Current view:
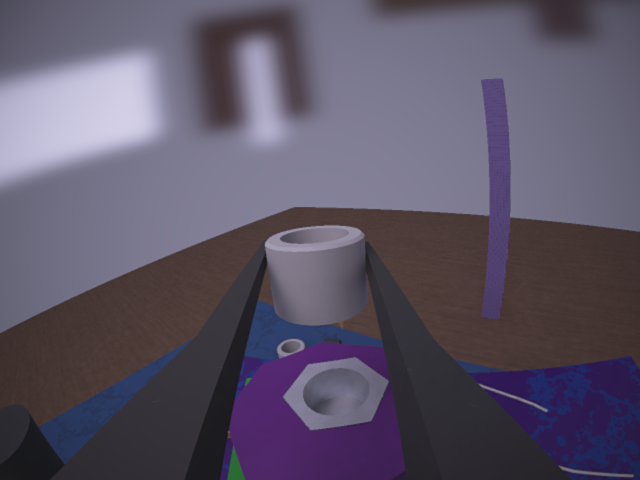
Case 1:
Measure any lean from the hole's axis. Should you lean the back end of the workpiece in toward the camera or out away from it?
toward
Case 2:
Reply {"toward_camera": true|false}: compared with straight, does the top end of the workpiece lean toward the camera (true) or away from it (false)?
{"toward_camera": false}
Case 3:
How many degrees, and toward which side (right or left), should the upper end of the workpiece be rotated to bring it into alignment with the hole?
3° to the left
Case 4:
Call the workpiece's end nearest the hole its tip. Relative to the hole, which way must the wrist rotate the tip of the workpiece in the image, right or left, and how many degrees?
Right, 3 degrees
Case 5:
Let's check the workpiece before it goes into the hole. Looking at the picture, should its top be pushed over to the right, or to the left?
Left
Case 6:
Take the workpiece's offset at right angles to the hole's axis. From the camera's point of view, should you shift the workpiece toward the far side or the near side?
The far side
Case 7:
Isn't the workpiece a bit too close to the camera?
Yes
